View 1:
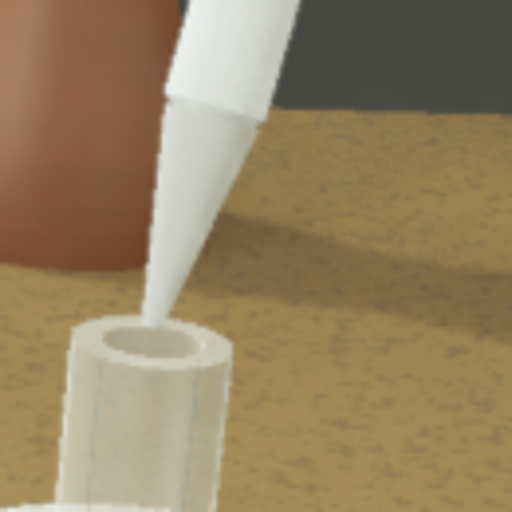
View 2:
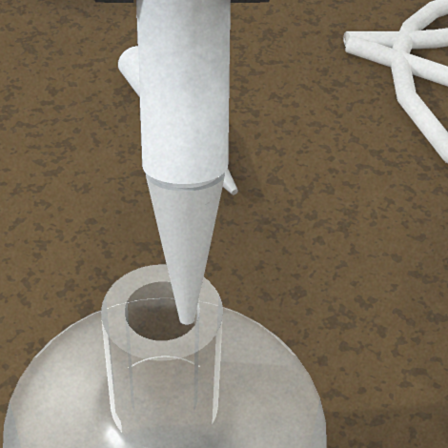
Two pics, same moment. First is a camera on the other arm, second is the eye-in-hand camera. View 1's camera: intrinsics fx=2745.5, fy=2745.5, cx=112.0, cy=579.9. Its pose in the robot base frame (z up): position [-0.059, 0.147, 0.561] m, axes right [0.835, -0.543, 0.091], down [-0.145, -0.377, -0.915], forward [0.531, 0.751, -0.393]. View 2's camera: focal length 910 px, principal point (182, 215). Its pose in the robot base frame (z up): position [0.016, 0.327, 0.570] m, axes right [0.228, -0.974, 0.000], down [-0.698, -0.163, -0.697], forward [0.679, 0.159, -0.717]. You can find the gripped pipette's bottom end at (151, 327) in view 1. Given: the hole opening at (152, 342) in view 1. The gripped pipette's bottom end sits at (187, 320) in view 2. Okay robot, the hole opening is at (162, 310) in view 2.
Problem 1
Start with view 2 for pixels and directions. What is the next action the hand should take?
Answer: Tilt the gripped pipette's rear end 17° to the near side, pivoting on its tip. Shift the gripped pipette 3.0 mm left and 3.9 mm to the far side. Then push it straight in.
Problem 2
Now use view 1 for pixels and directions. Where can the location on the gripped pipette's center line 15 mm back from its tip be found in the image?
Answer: (197, 167)
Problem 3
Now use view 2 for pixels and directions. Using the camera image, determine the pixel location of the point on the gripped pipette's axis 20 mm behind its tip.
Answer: (185, 170)
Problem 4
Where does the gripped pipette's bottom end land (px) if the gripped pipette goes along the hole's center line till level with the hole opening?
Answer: (187, 335)
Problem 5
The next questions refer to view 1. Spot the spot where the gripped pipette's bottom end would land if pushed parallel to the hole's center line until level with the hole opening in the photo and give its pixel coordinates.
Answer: (148, 358)
